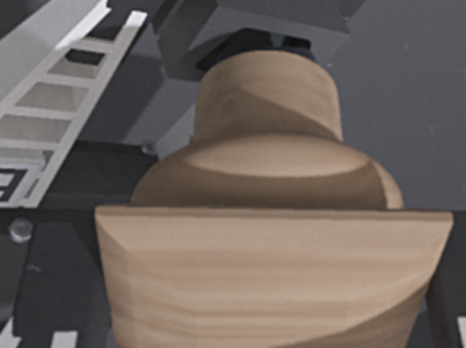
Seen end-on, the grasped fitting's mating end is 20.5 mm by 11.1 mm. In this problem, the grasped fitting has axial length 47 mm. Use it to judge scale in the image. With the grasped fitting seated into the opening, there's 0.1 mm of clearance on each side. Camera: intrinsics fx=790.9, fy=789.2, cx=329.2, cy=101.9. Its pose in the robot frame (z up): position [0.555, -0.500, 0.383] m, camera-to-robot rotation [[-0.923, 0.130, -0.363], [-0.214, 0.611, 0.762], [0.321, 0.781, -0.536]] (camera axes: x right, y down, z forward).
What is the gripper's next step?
Tilt the grasped fitting's tail end 14 deg right and 13 deg farther from the camera, pivoting on its leading end. Twist it 27 deg clockwise, as seen from its tail end. Then guide it straight in.
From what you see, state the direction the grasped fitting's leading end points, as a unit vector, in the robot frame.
[-0.29, 0.10, -0.95]
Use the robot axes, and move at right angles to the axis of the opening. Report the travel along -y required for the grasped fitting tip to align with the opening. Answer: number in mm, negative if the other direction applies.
0.1
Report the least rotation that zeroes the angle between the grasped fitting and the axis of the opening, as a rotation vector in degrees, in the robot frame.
[-6, -17, 0]
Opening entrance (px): x=261, y=55
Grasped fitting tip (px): x=266, y=70
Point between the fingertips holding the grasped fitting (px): x=269, y=230
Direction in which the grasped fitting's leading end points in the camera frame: [-0.06, -0.72, 0.69]
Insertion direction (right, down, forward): [-0.33, -0.78, 0.53]
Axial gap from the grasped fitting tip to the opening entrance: 3.0 mm
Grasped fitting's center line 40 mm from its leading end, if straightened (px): x=350, y=289
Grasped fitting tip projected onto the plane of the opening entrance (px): x=261, y=56
